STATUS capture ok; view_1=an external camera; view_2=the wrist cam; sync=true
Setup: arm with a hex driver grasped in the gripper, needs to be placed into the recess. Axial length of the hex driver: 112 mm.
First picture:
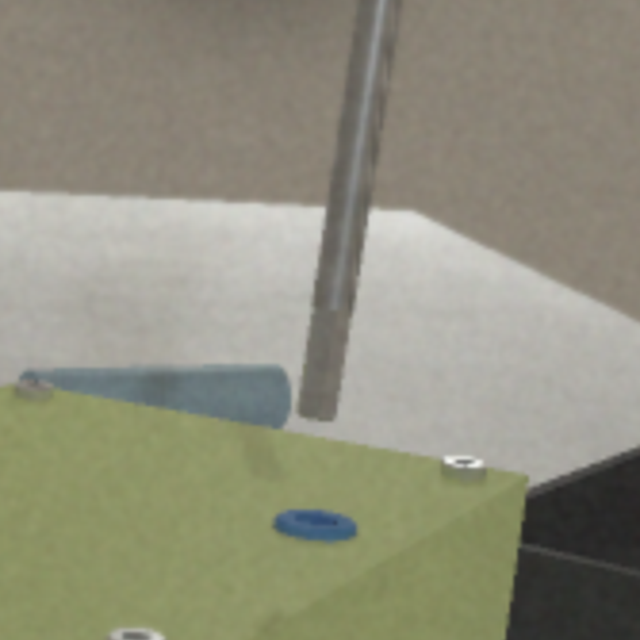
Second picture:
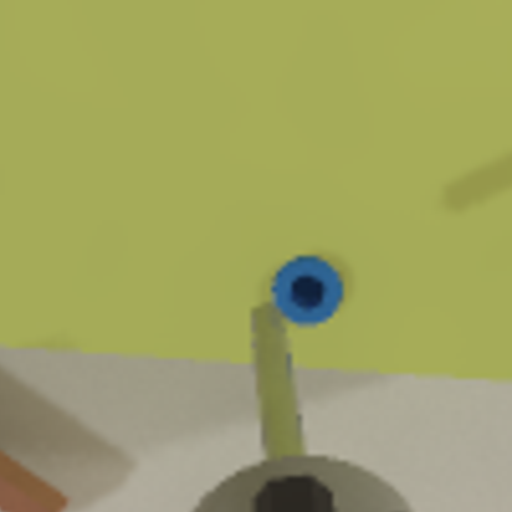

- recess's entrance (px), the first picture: (316, 519)
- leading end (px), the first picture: (315, 418)
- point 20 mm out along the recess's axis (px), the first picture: (339, 308)
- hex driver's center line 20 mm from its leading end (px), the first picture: (349, 196)
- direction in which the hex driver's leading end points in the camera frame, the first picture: [-0.12, 0.96, 0.24]
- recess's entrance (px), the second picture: (307, 292)
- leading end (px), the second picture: (266, 317)
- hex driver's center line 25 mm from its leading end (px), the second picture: (276, 388)
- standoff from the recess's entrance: 10.4 mm
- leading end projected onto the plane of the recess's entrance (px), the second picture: (273, 293)
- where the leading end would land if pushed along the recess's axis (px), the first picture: (303, 527)
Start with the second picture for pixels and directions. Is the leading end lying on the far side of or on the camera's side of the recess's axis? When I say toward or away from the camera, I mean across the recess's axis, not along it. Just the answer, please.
far side
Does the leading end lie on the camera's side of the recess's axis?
no
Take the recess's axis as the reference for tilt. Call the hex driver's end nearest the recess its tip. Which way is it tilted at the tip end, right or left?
left
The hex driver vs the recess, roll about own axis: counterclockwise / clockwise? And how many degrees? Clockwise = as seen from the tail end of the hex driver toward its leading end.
Can't tell exactly from this view: somewhere between 14.0° clockwise and 22.0° counterclockwise. A closer look or another angle would help.
